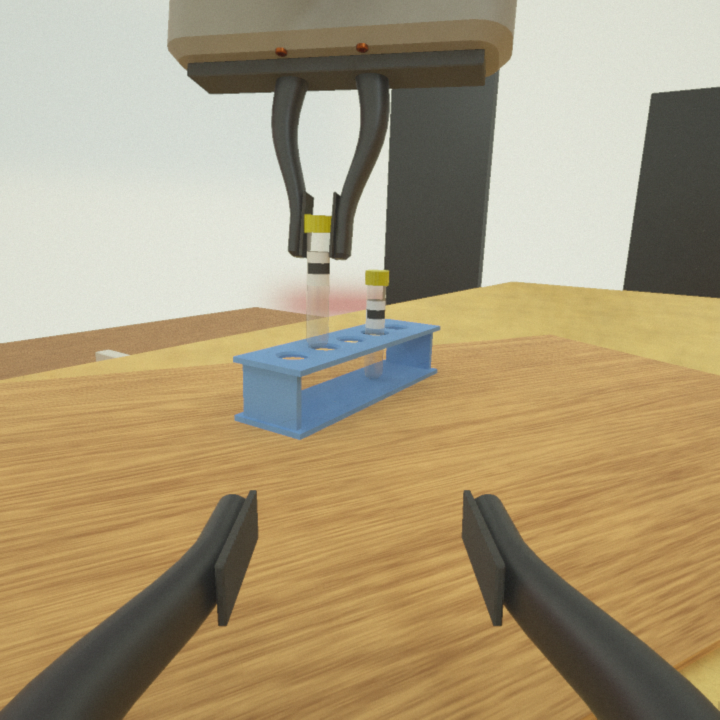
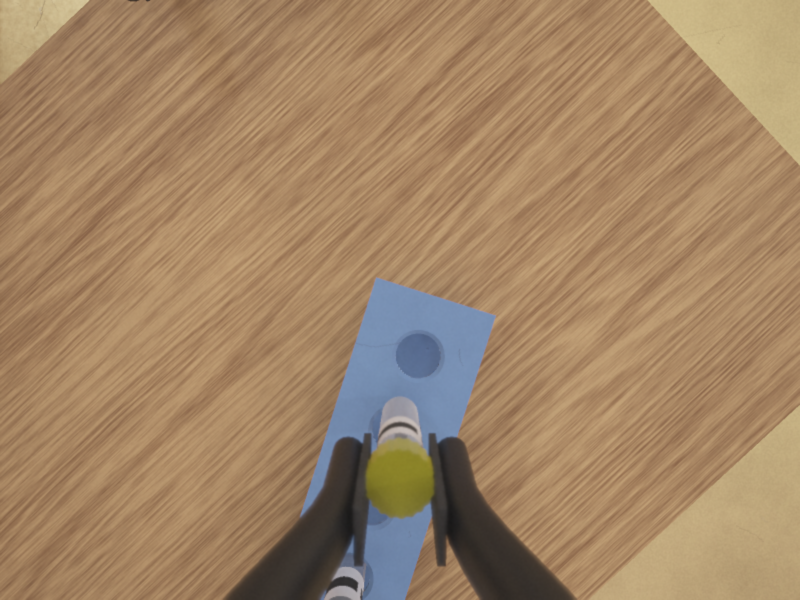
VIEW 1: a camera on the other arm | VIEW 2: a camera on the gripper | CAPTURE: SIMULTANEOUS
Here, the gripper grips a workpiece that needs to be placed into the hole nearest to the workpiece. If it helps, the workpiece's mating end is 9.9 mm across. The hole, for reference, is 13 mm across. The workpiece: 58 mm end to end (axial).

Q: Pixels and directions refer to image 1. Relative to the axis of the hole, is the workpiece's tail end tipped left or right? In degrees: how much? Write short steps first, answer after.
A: Leading end at [317, 348]
50 mm back along its center line: [318, 234]
If it were straight, that would be at [318, 234]
The difference has a component of 0.0 px right
At about 2.34 px/mm, that's 0.0 / 2.34 = 0.0 mm
Its tail end leans asin(0.0 / 50) = 0° that way
=> 0 degrees
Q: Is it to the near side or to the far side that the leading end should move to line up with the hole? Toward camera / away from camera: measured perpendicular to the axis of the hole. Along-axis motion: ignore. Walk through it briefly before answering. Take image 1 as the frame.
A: Image 1: leading end at [317, 348], hole at [324, 346]
Image 2: leading end at [399, 410], hole at [394, 430]
Let g be the gap along the axis, d the offset away from image 1's camera, and s the offset to the right in image 1
s ≈ -3.3 mm
In image 1 it looks -0.9 mm out along the axis: 0.98 g + 0.22 d = -0.9
In image 2 it looks -5.6 mm out along the axis: 0.25 g + 0.9 d + 0.35 s = -5.6
Solving: g = 0.2 mm, d = -5.0 mm
=> Far side
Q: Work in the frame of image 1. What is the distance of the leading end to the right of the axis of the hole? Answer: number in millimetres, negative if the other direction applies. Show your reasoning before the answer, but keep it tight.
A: Leading end at [317, 348], hole at [324, 346]
Gap along the axis ≈ 0.2 mm
Pushed straight in, it lands at [317, 348]
Its miss has a component of 7.3 px left
Scale that way ≈ 2.2 px/mm
Offset = 7.3 / 2.2 = 3.3 mm
=> -3.3
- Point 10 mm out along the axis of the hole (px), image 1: [324, 325]
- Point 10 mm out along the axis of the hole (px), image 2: [394, 440]
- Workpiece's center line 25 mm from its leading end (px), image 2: [399, 433]
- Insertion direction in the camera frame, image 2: [0.00, -0.01, 1.00]
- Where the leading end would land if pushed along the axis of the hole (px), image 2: [399, 410]
